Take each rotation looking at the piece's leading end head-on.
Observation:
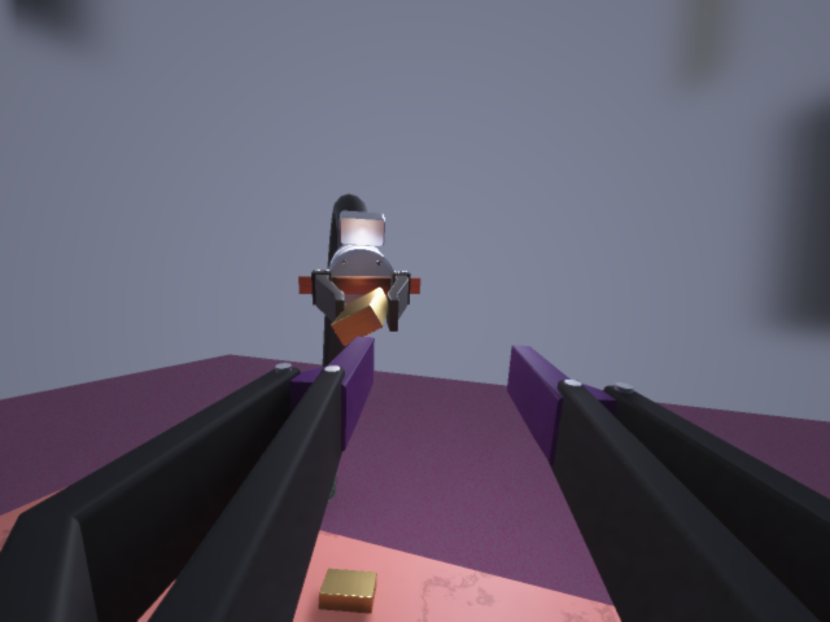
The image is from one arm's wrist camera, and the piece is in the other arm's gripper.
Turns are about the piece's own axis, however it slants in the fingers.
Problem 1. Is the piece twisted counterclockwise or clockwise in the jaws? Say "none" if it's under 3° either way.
Counterclockwise
